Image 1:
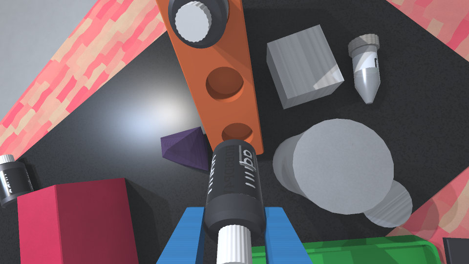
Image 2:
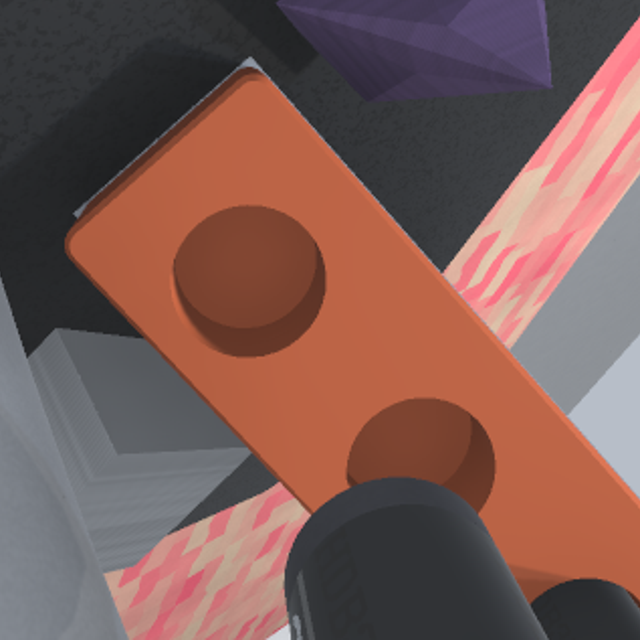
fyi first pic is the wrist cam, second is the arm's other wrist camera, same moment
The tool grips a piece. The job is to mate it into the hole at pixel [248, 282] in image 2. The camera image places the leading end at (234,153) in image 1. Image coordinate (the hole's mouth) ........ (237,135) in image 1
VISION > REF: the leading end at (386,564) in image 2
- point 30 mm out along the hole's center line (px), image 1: (238,162)
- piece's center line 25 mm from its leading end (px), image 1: (234,189)
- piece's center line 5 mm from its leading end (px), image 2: (397,596)
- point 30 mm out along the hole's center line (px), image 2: (258,355)
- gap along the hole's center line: 44.8 mm
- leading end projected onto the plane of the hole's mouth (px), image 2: (330,388)
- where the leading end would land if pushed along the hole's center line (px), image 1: (234,111)
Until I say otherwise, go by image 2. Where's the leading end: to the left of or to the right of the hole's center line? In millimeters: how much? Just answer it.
9.2 mm right
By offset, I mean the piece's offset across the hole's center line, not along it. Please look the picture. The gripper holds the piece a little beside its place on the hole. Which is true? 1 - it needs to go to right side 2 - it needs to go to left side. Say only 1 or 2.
2
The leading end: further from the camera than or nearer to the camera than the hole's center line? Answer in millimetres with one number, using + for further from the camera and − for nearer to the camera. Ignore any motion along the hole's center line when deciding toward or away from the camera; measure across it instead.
21.7
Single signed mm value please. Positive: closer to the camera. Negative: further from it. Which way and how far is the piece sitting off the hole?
-21.7
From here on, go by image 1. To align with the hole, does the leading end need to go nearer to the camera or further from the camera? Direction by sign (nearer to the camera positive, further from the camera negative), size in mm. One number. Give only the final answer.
-23.5
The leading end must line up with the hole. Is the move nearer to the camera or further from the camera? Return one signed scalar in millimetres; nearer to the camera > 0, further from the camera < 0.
-23.5
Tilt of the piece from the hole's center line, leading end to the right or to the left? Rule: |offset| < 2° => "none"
none
